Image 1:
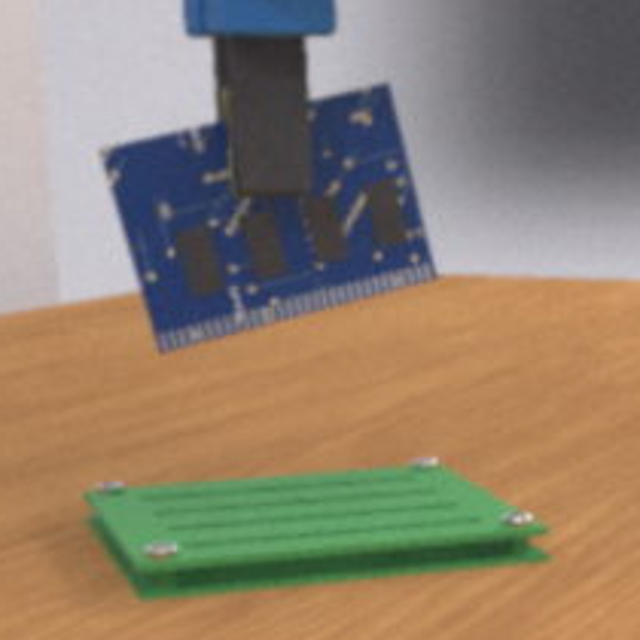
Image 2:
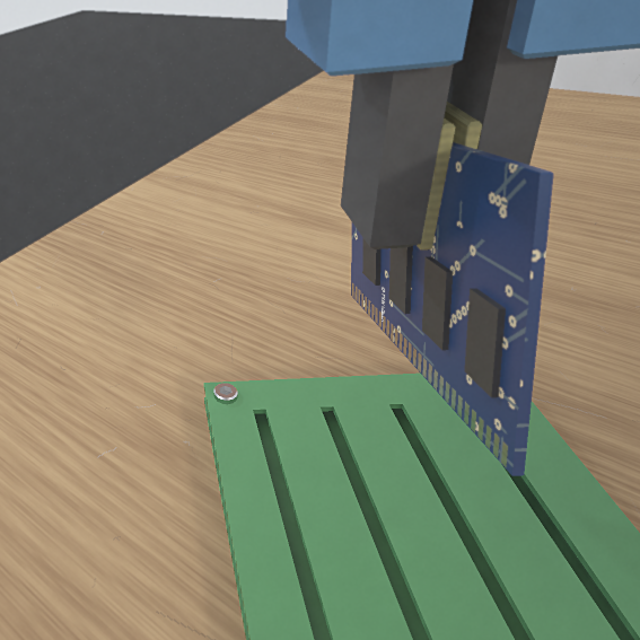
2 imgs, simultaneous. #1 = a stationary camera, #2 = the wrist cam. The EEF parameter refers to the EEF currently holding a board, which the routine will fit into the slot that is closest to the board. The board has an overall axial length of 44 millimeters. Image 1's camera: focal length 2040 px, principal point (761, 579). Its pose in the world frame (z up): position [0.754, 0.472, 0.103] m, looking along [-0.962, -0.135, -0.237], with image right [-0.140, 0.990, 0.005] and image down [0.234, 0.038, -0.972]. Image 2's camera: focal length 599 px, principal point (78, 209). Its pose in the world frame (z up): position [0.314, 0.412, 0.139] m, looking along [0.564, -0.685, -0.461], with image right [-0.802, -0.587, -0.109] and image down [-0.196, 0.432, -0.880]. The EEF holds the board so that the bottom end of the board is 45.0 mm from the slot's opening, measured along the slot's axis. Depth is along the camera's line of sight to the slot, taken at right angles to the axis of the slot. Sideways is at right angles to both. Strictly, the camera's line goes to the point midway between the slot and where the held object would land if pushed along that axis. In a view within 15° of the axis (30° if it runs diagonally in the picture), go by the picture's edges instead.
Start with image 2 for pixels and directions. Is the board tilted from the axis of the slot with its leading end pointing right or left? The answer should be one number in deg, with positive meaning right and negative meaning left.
+7
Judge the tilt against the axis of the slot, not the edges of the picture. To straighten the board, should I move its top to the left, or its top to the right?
Top to the right
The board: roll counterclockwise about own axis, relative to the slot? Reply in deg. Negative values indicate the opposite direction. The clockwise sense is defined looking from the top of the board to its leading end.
0
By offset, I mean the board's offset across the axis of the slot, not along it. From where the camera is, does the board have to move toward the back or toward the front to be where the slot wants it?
front
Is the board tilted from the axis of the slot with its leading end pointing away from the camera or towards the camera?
towards
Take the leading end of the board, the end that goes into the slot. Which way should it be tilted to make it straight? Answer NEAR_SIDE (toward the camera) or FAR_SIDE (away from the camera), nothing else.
FAR_SIDE
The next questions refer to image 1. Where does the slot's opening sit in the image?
(317, 516)
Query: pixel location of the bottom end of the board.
(301, 315)
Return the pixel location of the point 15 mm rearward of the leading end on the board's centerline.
(283, 248)
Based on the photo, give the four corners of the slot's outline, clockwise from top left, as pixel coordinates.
(166, 527), (455, 503), (460, 506), (169, 530)
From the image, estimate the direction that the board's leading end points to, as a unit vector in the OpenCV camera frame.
[0.19, 0.92, 0.33]
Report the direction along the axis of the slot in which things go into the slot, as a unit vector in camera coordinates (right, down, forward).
[0.00, 0.97, 0.24]
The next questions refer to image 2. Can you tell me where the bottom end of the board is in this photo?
(414, 362)
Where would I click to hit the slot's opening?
(371, 516)
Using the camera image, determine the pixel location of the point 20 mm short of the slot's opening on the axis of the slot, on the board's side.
(382, 455)
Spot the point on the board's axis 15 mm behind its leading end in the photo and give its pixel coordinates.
(417, 290)
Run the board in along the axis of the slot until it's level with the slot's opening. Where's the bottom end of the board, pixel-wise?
(385, 513)
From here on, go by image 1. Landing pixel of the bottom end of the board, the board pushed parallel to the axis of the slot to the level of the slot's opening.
(311, 514)
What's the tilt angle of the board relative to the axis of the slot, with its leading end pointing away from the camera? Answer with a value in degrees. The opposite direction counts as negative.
+3
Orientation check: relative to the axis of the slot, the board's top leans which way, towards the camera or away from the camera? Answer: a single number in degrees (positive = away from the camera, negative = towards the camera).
-3
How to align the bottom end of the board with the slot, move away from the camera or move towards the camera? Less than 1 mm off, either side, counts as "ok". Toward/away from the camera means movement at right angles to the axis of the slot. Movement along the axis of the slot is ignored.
towards
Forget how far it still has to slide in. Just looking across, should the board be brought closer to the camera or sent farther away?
closer
